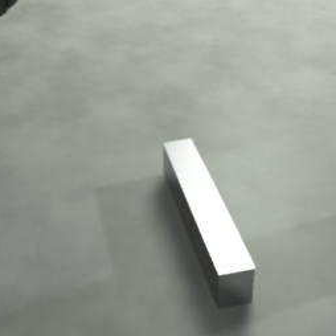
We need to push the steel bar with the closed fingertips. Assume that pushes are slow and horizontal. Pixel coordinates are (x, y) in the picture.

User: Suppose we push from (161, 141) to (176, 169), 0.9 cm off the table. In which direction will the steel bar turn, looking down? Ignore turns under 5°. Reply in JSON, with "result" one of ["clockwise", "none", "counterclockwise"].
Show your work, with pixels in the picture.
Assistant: In the picture, it goes mostly down.
The center of mass is at (202, 214).
The push's line passes through the center of mass.
Pushing down, through the center of mass, slides it with almost no turn.
Answer: {"result": "none"}
